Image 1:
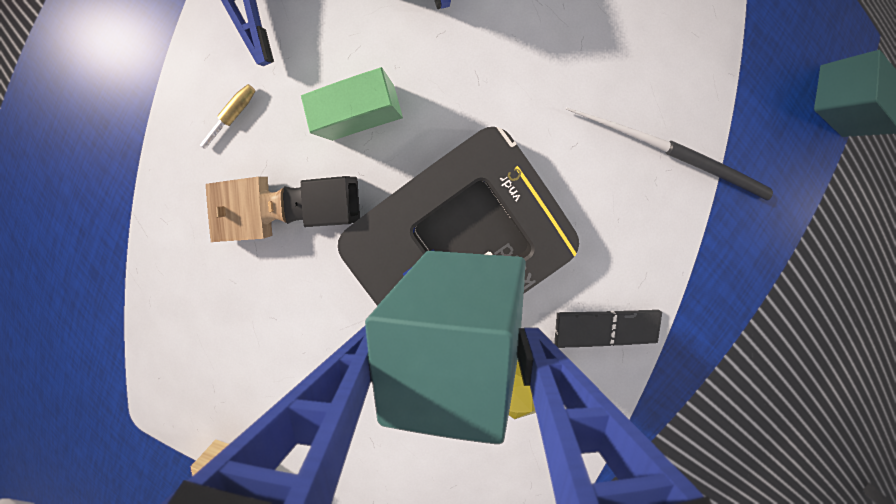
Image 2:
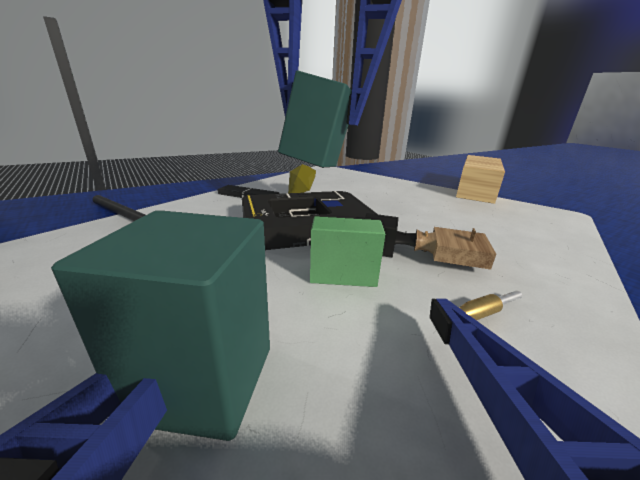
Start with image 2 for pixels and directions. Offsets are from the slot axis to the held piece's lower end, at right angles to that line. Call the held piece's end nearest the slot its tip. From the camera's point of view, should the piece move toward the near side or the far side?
Toward the near side.
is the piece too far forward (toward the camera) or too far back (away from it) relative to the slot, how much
too far back, 15.8 mm
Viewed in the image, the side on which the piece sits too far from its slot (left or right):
Right
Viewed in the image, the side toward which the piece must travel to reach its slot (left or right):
Left
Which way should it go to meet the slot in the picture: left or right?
Left
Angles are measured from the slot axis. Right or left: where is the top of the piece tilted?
right
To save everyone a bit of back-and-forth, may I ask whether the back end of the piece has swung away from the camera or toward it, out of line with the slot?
Away
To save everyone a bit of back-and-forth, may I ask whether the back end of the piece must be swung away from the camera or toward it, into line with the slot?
Toward
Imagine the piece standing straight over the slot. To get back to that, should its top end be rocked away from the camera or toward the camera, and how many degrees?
Toward the camera, 4 degrees.
